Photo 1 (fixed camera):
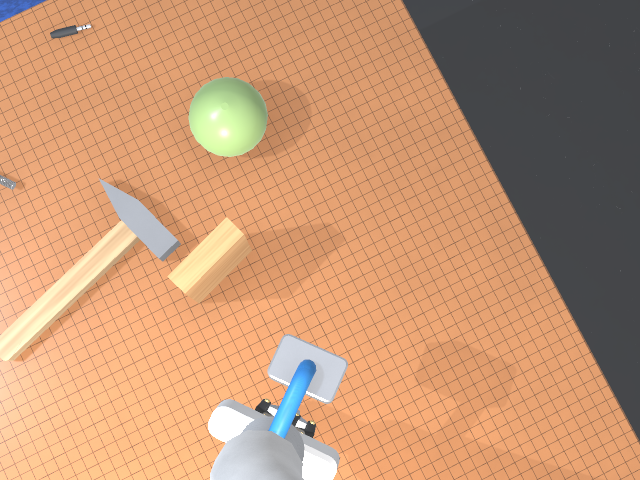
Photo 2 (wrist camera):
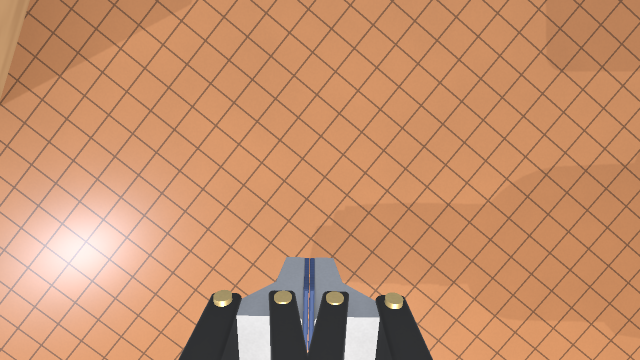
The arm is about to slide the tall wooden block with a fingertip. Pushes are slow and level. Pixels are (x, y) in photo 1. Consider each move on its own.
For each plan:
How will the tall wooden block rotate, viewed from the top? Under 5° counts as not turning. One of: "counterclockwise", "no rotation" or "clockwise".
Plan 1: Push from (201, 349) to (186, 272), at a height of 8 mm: clockwise
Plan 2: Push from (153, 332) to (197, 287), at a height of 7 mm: no rotation
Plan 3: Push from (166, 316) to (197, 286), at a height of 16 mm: no rotation
